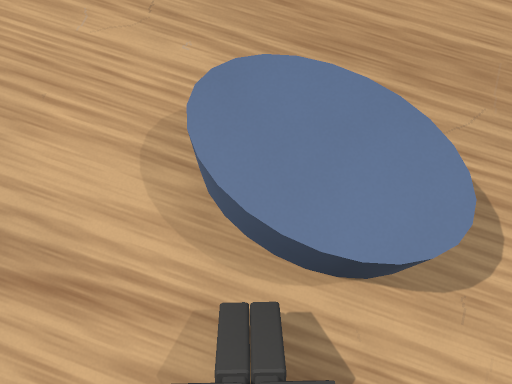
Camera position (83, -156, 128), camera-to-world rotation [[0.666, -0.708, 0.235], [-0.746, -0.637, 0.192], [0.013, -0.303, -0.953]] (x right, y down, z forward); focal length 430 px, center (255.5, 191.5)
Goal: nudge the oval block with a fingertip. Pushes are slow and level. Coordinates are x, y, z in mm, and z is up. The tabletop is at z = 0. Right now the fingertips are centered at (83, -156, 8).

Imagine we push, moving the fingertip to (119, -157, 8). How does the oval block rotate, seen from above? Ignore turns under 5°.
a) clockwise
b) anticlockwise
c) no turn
b

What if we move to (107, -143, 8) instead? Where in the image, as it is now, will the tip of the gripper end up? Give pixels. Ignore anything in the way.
(271, 231)
